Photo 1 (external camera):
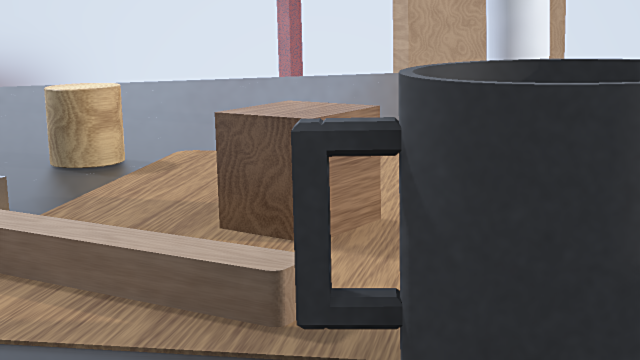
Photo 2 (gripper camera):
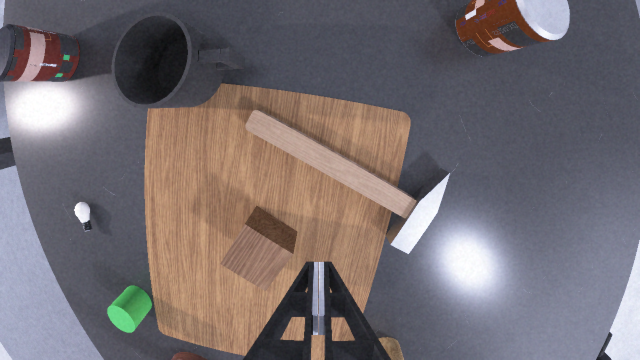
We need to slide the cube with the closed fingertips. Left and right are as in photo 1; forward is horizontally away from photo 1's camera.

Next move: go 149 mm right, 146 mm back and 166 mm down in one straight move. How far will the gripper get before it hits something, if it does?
About 177 mm
